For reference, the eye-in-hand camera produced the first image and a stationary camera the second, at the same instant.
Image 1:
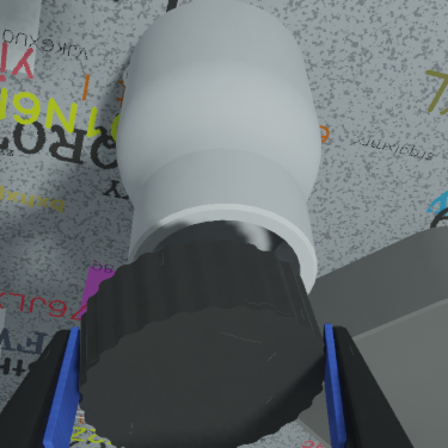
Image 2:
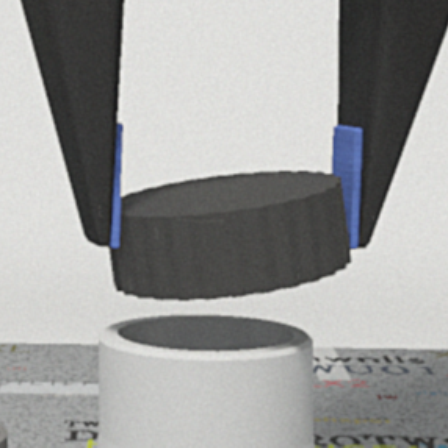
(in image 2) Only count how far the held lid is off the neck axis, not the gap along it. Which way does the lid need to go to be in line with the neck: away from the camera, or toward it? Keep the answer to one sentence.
It needs to go toward the camera.

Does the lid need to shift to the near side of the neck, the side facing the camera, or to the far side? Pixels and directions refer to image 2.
near

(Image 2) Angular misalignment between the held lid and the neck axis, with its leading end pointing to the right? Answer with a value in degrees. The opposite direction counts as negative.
7.4

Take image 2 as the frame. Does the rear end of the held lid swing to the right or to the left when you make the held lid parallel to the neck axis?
Right

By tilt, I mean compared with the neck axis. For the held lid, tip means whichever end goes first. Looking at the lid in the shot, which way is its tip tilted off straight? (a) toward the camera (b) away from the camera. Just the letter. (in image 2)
b

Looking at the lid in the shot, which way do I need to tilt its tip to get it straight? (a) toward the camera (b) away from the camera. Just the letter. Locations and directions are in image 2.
a

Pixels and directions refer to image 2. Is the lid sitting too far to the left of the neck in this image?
No

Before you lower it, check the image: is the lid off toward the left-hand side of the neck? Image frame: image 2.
No
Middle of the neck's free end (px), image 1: (222, 277)
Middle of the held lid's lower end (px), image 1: (197, 322)
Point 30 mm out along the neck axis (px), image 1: (226, 396)
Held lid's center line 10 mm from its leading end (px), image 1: (203, 361)
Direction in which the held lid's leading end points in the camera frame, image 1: [-0.18, -0.60, 0.78]
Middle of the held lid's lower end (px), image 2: (231, 271)
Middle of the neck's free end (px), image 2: (204, 333)
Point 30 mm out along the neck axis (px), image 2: (204, 185)
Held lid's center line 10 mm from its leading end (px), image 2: (224, 223)
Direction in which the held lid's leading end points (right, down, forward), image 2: [0.14, 0.99, 0.07]
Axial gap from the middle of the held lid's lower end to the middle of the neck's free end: 12.4 mm
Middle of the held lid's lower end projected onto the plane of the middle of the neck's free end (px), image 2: (231, 332)
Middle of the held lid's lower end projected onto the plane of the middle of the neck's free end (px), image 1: (197, 277)

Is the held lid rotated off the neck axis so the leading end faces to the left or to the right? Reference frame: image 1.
Left

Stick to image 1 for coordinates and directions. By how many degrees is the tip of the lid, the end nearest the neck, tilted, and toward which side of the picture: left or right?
7.9° to the left
